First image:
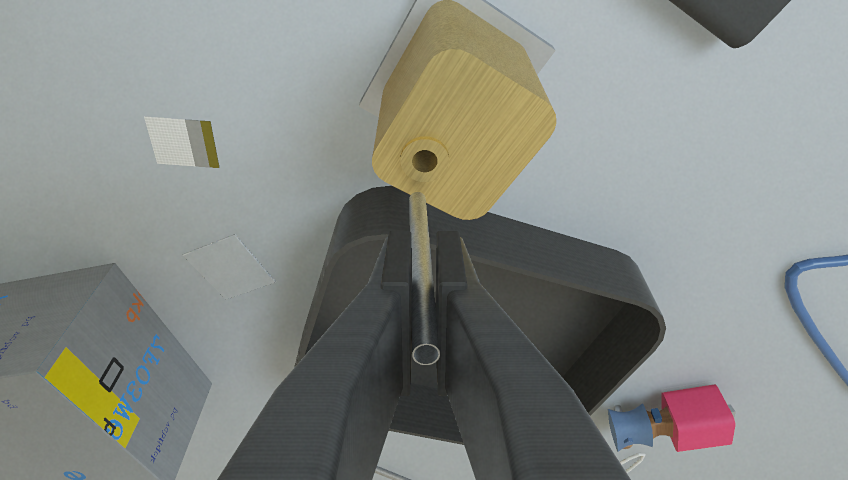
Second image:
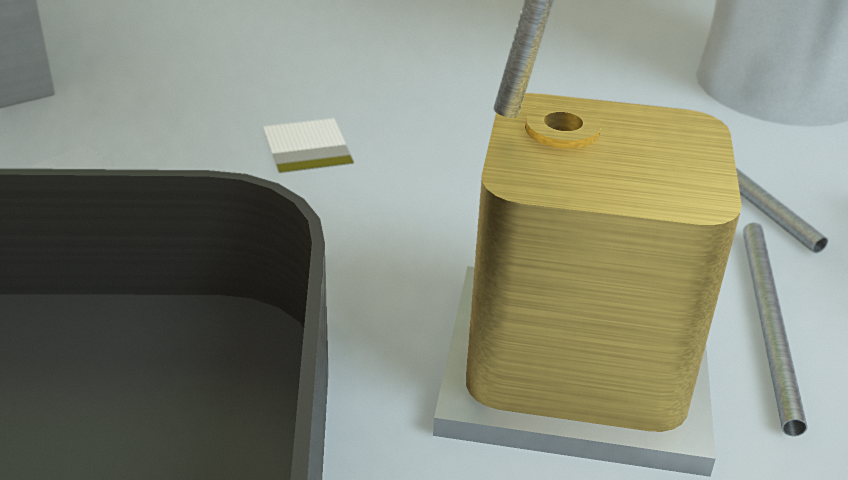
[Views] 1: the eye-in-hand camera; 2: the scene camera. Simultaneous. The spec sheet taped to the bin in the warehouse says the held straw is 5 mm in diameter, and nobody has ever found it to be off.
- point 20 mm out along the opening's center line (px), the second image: x=575, y=24
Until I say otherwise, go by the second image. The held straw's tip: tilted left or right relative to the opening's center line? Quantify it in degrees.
left, 10.3°
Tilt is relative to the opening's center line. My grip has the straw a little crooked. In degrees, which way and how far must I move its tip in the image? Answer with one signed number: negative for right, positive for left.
-10.3°
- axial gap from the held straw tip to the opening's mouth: 3 mm
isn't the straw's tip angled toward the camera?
yes
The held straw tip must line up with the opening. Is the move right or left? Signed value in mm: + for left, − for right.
-11
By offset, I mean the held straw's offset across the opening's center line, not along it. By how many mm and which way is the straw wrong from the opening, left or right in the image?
11 mm left
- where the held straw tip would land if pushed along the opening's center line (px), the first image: x=417, y=193
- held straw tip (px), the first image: x=417, y=199
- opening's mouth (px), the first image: x=424, y=161
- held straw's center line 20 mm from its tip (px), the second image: x=535, y=12
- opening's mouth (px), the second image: x=563, y=121
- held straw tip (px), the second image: x=506, y=111
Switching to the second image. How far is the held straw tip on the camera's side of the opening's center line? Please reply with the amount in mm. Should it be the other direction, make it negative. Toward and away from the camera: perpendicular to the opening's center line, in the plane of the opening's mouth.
+4
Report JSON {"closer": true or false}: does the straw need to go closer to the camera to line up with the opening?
{"closer": false}
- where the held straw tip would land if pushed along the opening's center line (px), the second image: x=504, y=125
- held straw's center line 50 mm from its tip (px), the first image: x=422, y=291
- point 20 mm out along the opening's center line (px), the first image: x=424, y=199
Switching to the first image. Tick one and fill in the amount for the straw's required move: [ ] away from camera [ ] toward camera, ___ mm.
Toward camera, 11 mm
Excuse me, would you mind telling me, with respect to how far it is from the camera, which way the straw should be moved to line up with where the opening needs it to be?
Nearer the camera
